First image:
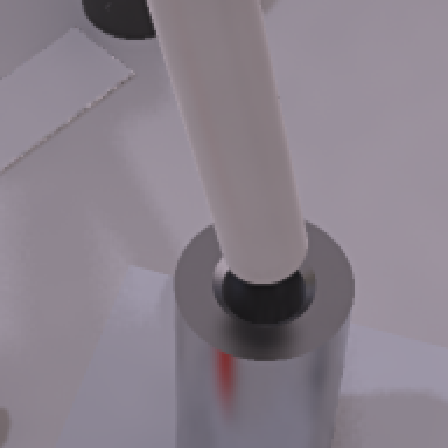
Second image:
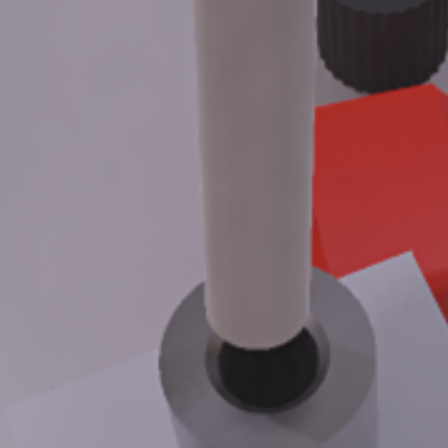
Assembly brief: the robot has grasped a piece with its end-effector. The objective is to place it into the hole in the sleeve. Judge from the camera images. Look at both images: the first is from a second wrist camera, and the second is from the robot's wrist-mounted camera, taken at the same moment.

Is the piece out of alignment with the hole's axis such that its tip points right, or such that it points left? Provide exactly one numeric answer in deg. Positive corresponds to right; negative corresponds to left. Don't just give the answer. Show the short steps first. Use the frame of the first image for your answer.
Tip at (265, 245)
30 mm back along its center line: (221, 71)
If it were straight, that would be at (278, 39)
The difference has a component of 54.0 px left
At about 11.82 px/mm, that's 54.0 / 11.82 = 4.6 mm
Its top leans asin(4.6 / 30) = 9° that way, so its tip points right
=> 9
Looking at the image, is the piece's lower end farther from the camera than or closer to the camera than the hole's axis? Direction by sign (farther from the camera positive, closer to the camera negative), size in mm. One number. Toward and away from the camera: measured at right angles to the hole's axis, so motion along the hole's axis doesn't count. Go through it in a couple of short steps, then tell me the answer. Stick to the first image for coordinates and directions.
The first image: tip at (265, 245), hole at (264, 283)
The second image: tip at (257, 306), hole at (267, 355)
Let g be the gap along the axis, d the offset away from the first image's camera, and s the offset to the right in the first image
s ≈ -0.2 mm
In the first image it looks 3.8 mm out along the axis: 0.56 g + 0.83 d = 3.8
In the second image it looks 4.1 mm out along the axis: 0.43 g - 0.81 d - 0.4 s = 4.1
Solving: g = 7.9 mm, d = -0.8 mm
=> -0.8
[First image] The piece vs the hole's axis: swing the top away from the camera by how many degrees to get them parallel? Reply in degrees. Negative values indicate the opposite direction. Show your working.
Tip at (265, 245)
30 mm back along its center line: (221, 71)
If it were straight, that would be at (278, 39)
The difference has a component of 31.3 px closer to the camera
At about 8.84 px/mm, that's 31.3 / 8.84 = 3.5 mm
Its top leans asin(3.5 / 30) = 7° that way, so its tip points farther from the camera
=> 7
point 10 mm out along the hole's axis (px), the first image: (267, 226)
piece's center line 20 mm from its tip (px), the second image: (256, 144)
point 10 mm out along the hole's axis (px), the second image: (260, 303)
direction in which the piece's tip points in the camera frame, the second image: [-0.05, 0.72, 0.70]
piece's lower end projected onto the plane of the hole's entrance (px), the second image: (264, 347)
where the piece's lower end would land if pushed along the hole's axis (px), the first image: (262, 290)
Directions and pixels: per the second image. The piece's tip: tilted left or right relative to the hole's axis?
left
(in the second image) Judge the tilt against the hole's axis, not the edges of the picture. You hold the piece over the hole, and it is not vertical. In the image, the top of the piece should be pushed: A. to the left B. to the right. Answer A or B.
A
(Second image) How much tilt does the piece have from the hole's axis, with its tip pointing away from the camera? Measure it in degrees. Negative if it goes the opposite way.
-10
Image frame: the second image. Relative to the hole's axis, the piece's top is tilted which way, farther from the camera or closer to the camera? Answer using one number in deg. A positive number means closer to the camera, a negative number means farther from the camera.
-10
